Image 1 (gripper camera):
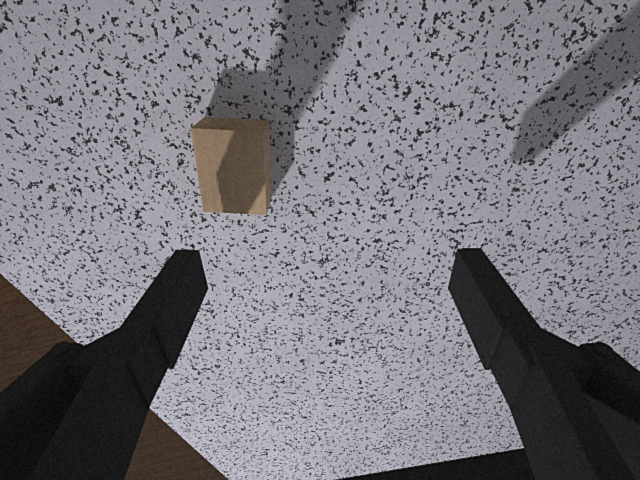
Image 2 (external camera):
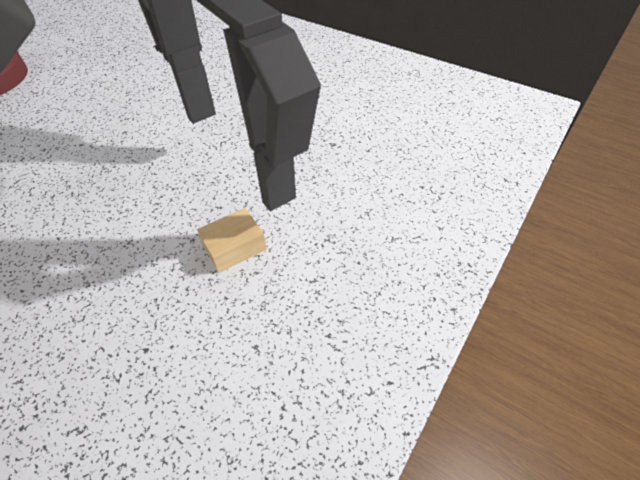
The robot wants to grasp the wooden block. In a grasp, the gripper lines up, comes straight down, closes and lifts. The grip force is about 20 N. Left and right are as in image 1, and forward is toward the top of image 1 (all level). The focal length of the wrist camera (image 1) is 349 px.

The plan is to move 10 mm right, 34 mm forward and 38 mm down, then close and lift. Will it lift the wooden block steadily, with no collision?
No

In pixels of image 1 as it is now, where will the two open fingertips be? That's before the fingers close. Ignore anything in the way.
(237, 161) and (463, 159)

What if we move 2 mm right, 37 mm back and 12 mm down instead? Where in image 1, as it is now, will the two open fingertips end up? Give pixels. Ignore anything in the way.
(228, 313) and (434, 312)
